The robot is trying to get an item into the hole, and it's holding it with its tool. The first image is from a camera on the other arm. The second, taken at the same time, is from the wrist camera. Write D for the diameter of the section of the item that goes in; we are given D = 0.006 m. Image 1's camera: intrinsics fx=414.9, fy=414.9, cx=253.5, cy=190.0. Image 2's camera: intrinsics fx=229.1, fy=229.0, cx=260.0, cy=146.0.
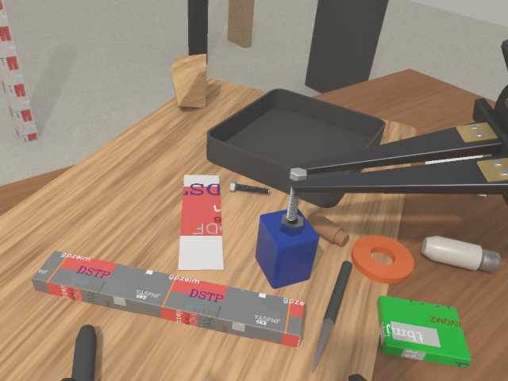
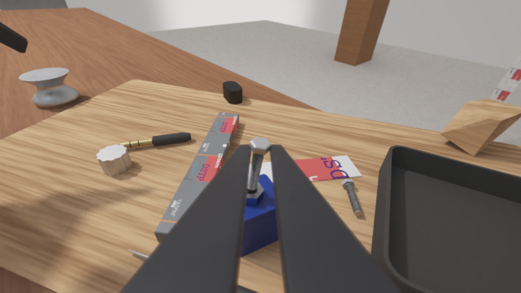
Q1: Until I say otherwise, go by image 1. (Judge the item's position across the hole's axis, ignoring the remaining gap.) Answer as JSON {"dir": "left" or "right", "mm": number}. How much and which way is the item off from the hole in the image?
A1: {"dir": "left", "mm": 1.2}

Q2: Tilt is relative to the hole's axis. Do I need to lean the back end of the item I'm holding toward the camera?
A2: Yes.

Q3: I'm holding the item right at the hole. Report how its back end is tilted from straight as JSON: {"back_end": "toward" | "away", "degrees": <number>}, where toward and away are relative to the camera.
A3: {"back_end": "away", "degrees": 7}
